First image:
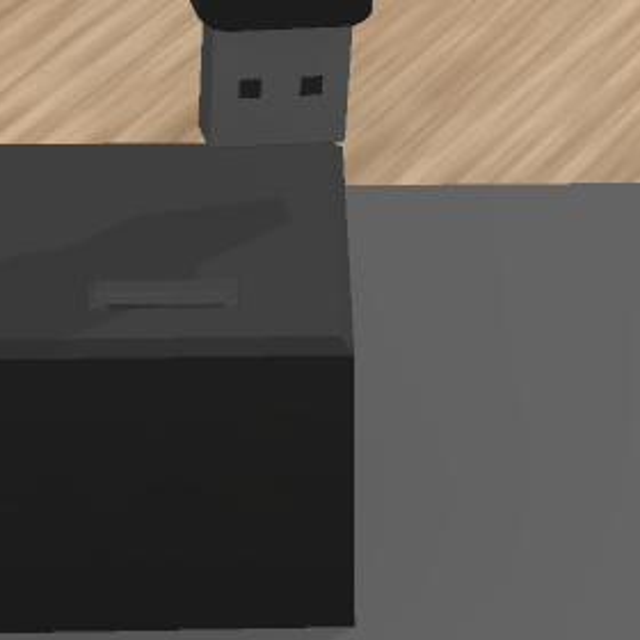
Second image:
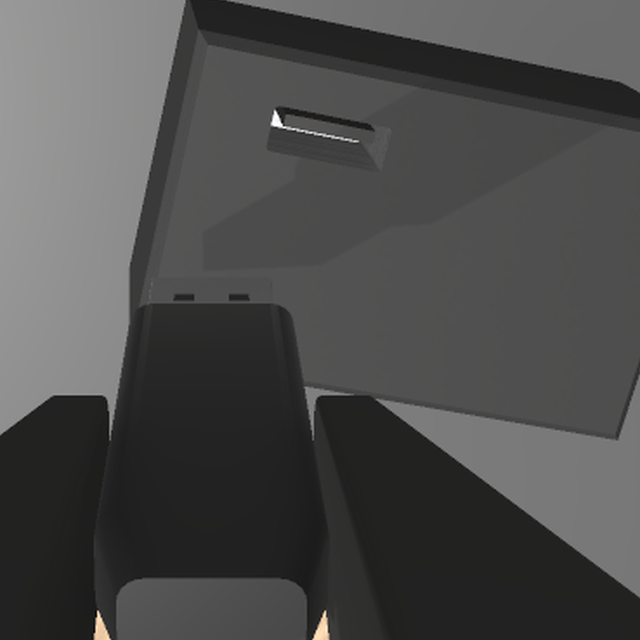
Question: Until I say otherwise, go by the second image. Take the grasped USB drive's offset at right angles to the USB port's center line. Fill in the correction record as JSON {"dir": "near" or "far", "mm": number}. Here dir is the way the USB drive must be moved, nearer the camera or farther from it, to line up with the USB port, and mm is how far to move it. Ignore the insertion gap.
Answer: {"dir": "near", "mm": 10.0}

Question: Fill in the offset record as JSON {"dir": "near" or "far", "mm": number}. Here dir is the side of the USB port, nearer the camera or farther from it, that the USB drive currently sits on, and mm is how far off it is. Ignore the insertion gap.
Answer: {"dir": "far", "mm": 10.0}

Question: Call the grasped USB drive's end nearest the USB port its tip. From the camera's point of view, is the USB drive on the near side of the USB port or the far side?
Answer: The far side.

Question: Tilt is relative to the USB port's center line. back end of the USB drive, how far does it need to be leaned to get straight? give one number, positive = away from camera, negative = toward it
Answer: +2°

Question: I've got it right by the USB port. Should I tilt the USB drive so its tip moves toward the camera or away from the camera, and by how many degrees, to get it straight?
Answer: Tip toward the camera, 2°

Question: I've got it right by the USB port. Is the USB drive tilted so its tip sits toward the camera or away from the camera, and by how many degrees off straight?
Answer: Tip away from the camera, 2°

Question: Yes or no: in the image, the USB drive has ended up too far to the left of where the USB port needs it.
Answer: Yes

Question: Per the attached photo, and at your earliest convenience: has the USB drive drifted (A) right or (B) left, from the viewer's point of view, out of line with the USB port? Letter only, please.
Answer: B

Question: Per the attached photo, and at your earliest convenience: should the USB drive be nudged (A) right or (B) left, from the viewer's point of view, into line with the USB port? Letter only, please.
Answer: A

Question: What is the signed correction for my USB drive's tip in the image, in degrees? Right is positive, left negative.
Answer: -3°

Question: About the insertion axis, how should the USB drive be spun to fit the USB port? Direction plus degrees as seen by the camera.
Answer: CW 12°

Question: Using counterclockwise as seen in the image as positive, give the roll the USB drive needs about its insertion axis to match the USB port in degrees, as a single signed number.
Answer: -12

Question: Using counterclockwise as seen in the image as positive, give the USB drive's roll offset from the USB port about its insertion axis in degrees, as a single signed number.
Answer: 12
